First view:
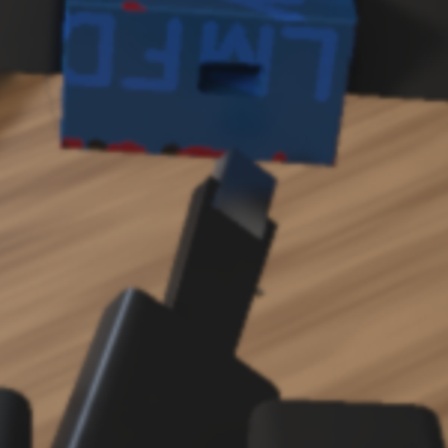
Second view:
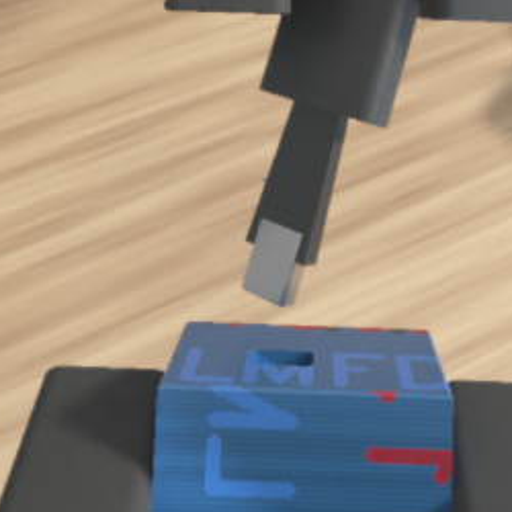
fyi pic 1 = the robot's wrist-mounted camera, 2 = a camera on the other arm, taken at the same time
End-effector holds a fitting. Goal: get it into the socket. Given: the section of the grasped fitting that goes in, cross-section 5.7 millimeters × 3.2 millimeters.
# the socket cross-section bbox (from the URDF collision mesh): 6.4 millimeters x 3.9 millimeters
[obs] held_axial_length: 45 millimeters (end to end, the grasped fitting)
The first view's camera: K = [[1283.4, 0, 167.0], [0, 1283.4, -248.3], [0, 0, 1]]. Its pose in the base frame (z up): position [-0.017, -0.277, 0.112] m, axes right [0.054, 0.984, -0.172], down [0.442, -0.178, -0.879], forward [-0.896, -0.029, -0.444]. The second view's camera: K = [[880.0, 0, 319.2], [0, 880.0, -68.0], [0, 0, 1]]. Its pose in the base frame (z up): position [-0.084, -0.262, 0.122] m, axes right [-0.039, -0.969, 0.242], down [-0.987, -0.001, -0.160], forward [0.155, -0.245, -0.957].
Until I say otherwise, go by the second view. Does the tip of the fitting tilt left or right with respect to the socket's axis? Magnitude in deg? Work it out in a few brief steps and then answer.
Tip at (267, 296)
30 mm back along its center line: (342, 34)
If it were straight, that would be at (278, 23)
The difference has a component of 65.2 px right
At about 8.72 px/mm, that's 65.2 / 8.72 = 7.5 mm
Its tail end leans asin(7.5 / 30) = 14° that way, so its tip points left
So: Left, 14 degrees
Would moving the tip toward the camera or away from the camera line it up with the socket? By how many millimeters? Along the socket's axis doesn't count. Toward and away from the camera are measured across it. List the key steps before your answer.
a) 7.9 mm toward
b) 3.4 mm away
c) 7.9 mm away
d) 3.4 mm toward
The second view: tip at (267, 296), socket at (282, 357)
The first view: tip at (246, 170), socket at (231, 79)
Let g be the gap along the axis, d the offset away from the second view's camera, and s the offset to the right in the second view
s ≈ -1.8 mm
In the second view it looks 6.0 mm out along the axis: 0.94 g + 0.35 d = 6.0
In the first view it looks 8.5 mm out along the axis: 0.6 g + 0.8 d - 0.07 s = 8.5
Solving: g = 3.4 mm, d = 7.9 mm
So: a
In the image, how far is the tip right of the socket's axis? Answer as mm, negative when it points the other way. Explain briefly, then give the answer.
Tip at (267, 296), socket at (282, 357)
Gap along the axis ≈ 3.4 mm
Pushed straight in, it lands at (266, 329)
Its miss has a component of 16.9 px left
Scale that way ≈ 9.49 px/mm
Offset = 16.9 / 9.49 = 1.8 mm
So: -1.8
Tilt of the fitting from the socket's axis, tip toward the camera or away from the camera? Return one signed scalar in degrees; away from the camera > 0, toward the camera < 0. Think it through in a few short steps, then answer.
If it were straight, the fitting would be seen about 73° from end-on
It's seen about 77° from end-on
Its tail end leans 77 - 73 = 4° away from the camera, so its tip points toward the camera
So: -4
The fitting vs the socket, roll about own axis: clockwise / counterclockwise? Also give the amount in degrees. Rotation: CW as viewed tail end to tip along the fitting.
Clockwise, 30 degrees
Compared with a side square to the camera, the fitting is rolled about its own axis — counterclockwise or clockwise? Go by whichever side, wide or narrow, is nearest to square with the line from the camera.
Clockwise
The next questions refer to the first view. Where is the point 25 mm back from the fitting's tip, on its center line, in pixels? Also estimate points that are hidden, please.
(179, 393)
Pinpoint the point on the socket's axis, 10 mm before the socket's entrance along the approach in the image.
(234, 148)
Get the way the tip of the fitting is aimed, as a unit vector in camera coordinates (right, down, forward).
[0.27, -0.42, 0.87]
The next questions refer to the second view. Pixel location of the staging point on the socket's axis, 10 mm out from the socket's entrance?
(285, 255)
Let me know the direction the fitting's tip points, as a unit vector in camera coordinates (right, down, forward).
[-0.28, 0.95, -0.16]
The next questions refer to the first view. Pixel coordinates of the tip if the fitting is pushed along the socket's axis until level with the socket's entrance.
(245, 146)
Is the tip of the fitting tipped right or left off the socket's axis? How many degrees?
Right, 15 degrees
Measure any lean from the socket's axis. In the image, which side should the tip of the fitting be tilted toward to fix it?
Left
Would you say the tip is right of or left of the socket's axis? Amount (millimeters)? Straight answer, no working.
Right, 1.0 mm
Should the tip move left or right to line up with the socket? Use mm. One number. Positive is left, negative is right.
1.0
